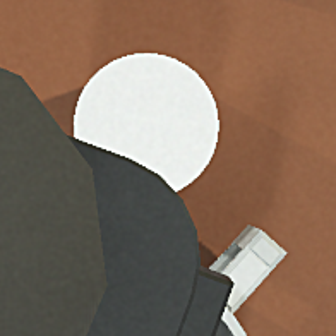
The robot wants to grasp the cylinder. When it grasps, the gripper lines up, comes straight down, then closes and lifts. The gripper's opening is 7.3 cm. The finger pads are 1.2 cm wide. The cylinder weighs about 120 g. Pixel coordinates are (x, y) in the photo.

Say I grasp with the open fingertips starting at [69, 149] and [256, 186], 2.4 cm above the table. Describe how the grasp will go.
It's held firmly, and lifts cleanly.
